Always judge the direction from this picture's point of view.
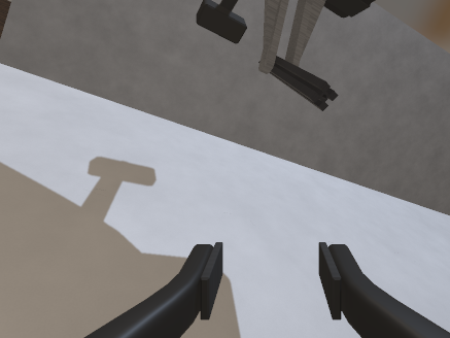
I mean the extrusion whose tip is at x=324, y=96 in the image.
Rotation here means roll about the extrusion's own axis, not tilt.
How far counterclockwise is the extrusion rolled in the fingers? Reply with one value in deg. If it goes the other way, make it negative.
-19
